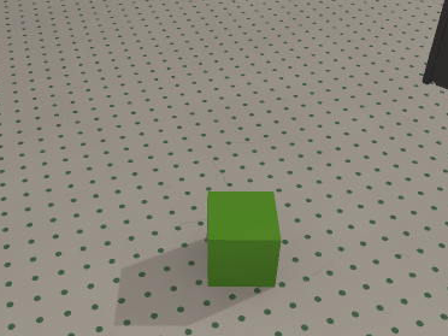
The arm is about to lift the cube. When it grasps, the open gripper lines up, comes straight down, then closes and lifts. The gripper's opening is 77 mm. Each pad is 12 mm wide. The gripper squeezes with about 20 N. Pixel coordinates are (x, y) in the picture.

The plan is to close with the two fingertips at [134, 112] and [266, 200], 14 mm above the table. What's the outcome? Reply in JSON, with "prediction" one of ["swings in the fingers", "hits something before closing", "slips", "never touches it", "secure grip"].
{"prediction": "hits something before closing"}
